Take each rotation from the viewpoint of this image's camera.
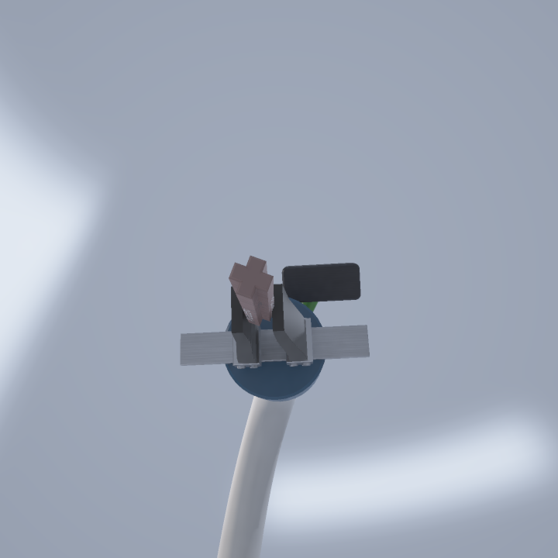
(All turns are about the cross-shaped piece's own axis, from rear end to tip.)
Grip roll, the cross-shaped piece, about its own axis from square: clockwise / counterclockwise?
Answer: clockwise

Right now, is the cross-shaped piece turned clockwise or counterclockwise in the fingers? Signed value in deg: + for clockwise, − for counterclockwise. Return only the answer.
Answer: 22
